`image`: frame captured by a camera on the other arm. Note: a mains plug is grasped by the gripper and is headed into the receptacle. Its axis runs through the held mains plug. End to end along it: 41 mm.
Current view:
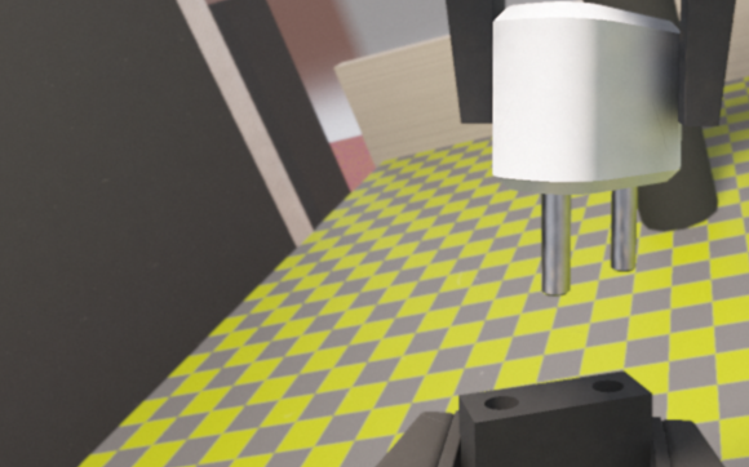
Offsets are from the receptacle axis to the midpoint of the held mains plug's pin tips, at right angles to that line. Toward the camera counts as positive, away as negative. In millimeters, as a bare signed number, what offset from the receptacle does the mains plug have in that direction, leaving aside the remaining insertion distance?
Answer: 6.5
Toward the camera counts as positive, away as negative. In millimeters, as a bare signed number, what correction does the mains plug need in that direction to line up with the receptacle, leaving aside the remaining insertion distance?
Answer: -6.5
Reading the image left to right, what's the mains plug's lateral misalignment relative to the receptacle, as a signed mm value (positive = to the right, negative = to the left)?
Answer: +5.7 mm
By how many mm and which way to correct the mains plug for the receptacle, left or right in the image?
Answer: 5.7 mm left
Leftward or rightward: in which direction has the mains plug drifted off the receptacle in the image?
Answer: Rightward
